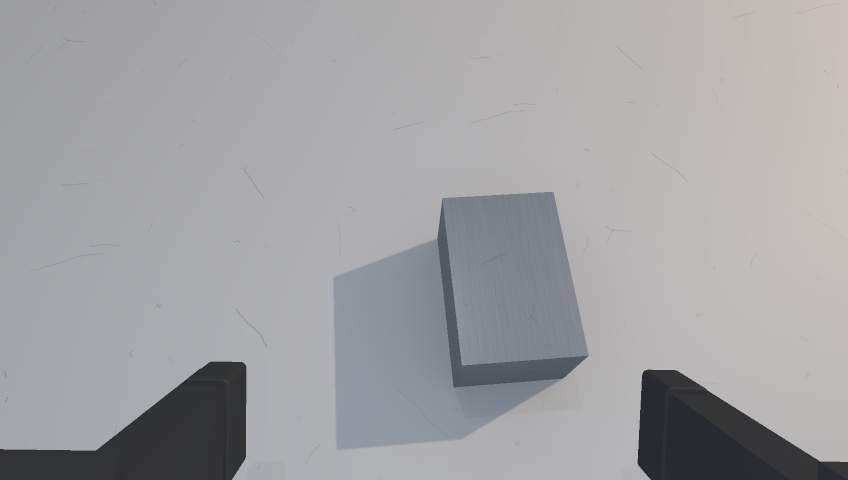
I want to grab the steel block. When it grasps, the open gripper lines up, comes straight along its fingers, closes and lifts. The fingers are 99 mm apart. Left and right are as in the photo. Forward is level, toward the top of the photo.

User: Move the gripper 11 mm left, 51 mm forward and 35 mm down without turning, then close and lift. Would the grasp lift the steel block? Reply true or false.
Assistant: false

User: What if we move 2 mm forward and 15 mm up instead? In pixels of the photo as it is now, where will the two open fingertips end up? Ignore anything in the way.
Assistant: (231, 390) and (661, 398)

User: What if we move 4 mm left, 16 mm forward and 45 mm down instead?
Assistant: (273, 384) and (568, 389)
